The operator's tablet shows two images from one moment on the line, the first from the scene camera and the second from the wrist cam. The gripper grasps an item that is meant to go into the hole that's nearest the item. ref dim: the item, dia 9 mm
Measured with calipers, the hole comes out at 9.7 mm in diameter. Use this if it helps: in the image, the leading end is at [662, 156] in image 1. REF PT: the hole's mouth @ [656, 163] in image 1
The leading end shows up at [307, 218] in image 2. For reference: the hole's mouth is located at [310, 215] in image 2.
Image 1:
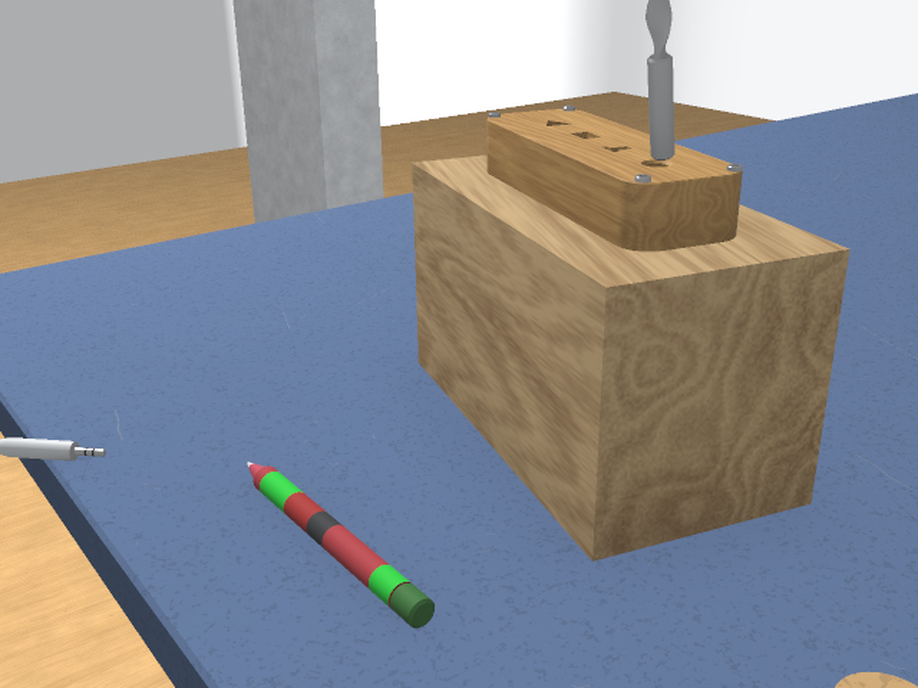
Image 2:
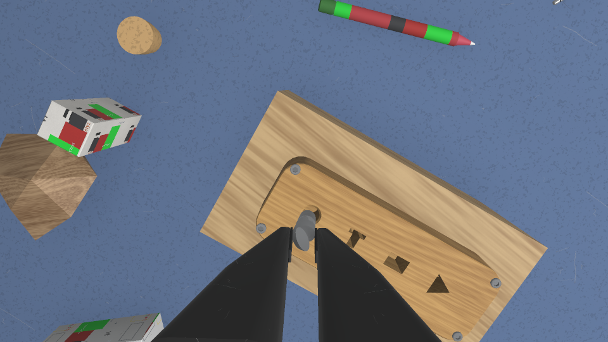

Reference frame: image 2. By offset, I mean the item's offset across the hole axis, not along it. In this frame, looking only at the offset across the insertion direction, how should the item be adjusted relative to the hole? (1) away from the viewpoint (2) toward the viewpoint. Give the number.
2
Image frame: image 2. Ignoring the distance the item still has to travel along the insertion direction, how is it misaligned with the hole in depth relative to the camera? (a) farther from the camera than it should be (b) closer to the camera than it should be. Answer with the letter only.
a
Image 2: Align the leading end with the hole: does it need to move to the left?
No
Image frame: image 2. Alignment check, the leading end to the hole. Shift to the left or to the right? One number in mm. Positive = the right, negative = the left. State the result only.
1.7
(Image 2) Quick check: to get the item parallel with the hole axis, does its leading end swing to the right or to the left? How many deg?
0.8 degrees left
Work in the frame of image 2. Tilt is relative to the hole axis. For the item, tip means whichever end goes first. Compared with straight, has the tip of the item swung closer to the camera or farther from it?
farther
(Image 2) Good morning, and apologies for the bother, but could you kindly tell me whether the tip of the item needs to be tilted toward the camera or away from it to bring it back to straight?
Toward
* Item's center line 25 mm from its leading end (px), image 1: [660, 92]
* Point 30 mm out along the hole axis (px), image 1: [662, 82]
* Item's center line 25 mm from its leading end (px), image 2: [306, 222]
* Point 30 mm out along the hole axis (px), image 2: [310, 233]
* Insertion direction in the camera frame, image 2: [0.02, -0.19, 0.98]
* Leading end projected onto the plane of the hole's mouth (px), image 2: [307, 216]
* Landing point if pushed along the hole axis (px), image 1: [662, 163]
